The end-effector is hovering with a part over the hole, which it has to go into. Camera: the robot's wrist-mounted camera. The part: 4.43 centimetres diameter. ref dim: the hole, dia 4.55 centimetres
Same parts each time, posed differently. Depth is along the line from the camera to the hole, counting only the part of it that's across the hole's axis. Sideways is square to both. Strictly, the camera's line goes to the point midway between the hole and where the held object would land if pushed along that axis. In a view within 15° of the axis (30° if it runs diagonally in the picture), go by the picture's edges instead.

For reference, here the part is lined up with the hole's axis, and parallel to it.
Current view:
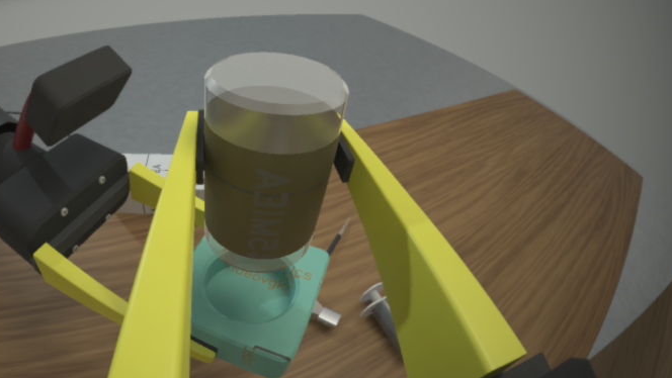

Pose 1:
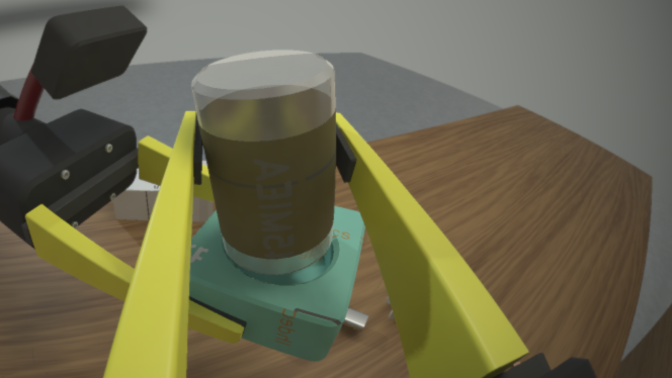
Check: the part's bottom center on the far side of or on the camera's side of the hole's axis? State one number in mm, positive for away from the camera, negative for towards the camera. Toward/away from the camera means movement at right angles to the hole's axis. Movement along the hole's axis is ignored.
-2.3
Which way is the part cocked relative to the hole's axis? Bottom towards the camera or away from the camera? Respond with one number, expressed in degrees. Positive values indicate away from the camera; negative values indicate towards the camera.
+3.7
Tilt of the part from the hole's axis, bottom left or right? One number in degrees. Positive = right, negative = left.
+9.3
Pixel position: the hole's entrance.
(281, 240)
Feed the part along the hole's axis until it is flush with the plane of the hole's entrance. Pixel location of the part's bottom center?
(276, 243)

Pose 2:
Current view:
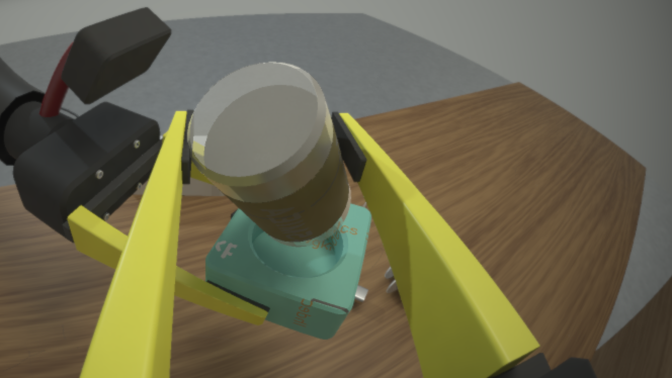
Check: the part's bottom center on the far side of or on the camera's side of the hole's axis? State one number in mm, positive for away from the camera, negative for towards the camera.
+4.4
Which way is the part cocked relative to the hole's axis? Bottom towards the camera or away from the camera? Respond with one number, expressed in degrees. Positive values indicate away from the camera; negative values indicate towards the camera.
+30.1
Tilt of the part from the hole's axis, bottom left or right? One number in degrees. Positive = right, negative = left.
+16.7
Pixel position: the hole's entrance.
(299, 236)
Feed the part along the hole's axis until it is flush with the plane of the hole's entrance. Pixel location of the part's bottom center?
(296, 229)

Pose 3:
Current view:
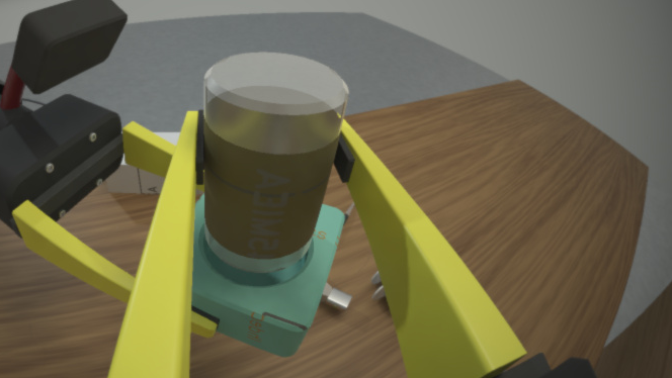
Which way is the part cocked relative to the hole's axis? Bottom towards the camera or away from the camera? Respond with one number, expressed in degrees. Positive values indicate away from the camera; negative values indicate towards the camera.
0.0
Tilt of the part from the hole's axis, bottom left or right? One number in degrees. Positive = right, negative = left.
+0.1
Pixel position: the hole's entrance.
(256, 239)
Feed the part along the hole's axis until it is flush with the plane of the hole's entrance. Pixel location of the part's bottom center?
(257, 239)

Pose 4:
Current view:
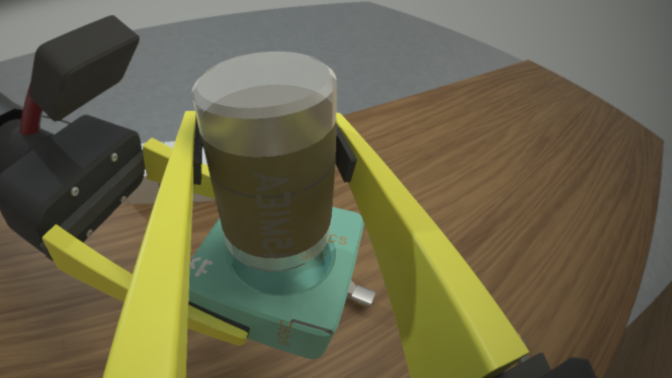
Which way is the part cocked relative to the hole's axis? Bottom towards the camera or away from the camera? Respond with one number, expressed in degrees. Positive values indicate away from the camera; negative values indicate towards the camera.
+1.4
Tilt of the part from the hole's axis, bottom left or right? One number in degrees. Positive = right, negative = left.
+5.7
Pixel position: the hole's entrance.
(281, 249)
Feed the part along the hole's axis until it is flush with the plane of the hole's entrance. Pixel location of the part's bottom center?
(275, 249)

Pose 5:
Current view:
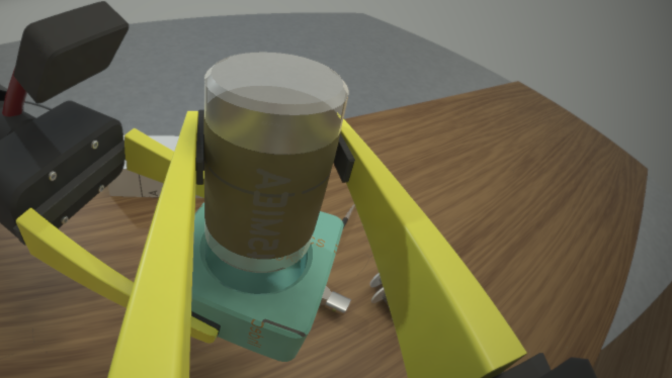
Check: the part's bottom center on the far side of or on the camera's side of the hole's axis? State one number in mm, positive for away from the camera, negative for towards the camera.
+0.3
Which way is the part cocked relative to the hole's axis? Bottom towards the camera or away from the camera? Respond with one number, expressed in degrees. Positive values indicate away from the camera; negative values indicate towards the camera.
0.0
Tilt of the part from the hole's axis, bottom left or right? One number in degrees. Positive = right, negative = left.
0.0
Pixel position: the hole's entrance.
(256, 247)
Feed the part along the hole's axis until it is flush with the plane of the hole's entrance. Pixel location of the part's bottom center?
(255, 246)

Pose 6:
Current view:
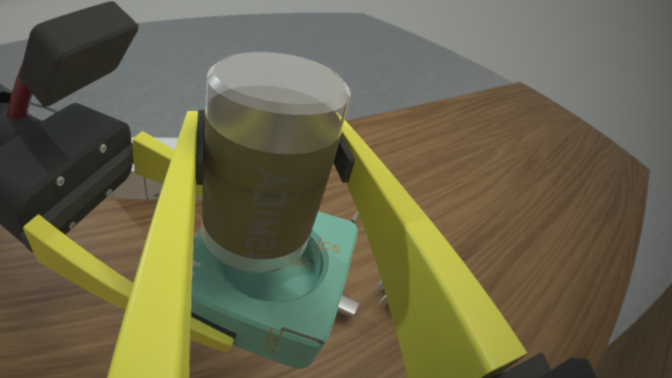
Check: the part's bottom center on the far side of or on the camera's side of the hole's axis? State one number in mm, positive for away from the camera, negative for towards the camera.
+2.5
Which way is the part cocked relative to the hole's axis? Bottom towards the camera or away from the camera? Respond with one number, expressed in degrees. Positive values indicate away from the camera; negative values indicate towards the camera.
-0.6
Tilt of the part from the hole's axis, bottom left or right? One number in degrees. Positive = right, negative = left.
-1.8
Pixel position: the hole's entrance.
(272, 254)
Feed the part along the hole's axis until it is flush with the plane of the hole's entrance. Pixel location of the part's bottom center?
(252, 246)

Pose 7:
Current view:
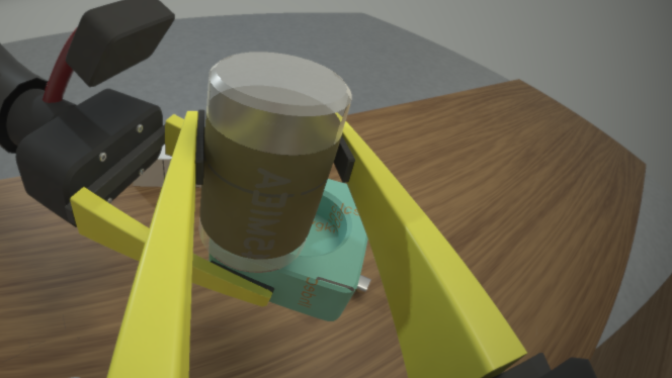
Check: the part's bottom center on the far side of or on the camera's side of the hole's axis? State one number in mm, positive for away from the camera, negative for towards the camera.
-24.1
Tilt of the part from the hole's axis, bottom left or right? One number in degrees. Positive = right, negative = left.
-3.1
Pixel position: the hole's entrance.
(302, 216)
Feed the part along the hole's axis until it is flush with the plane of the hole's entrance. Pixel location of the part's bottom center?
(250, 246)
